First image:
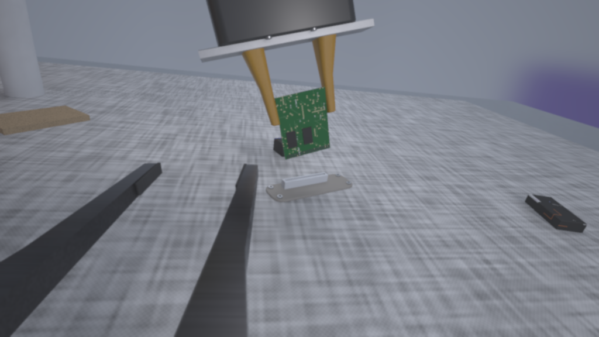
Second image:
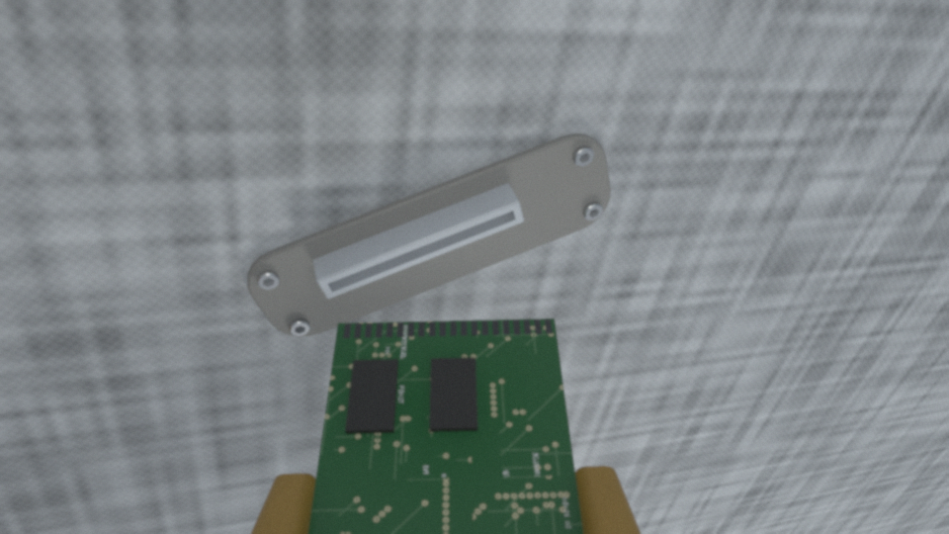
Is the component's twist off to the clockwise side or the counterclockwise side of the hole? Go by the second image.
clockwise
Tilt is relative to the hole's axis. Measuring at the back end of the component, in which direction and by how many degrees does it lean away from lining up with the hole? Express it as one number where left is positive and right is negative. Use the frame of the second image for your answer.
+15°
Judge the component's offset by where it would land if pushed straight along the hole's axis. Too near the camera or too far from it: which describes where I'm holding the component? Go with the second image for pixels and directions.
Too near the camera.
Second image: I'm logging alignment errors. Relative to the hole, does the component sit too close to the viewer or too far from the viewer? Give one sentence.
It sits too close to the viewer.
